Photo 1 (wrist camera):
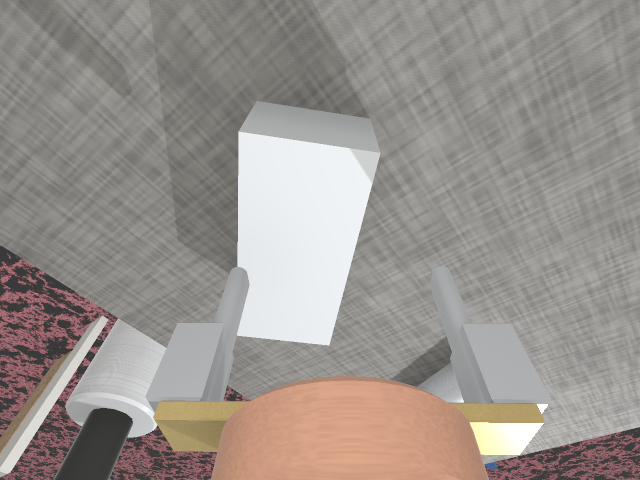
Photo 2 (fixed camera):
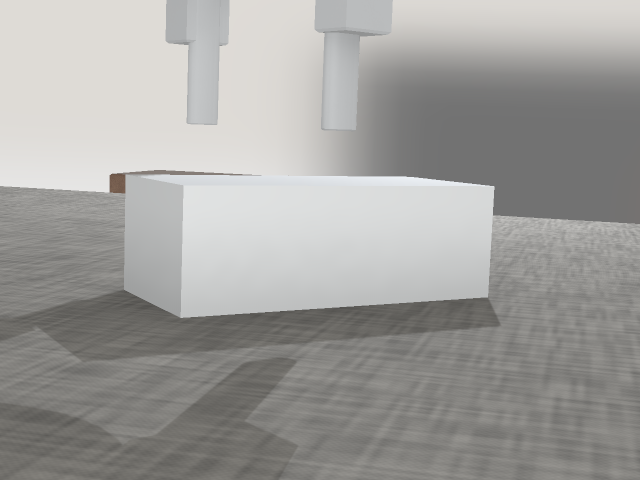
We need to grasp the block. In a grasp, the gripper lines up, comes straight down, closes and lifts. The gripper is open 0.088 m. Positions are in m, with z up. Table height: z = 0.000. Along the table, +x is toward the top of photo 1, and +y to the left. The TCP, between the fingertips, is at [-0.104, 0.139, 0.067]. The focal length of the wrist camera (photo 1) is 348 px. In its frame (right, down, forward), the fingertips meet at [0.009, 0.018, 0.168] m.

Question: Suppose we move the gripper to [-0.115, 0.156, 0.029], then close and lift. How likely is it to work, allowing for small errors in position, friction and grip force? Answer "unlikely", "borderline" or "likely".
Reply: likely

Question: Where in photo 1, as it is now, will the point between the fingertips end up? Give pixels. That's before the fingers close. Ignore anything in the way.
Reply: [307, 247]

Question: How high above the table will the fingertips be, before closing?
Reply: 0.029 m

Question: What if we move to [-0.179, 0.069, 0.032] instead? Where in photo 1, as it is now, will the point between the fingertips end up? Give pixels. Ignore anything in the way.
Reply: [436, 323]

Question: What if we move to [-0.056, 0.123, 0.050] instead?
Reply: [377, 169]

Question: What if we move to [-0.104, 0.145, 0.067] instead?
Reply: [328, 277]

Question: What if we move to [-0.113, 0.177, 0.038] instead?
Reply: [270, 252]

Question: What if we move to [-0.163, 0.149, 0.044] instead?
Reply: [319, 320]

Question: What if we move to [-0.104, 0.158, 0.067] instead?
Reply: [300, 277]

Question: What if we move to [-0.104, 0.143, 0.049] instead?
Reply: [331, 253]

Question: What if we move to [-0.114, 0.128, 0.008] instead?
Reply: [353, 225]
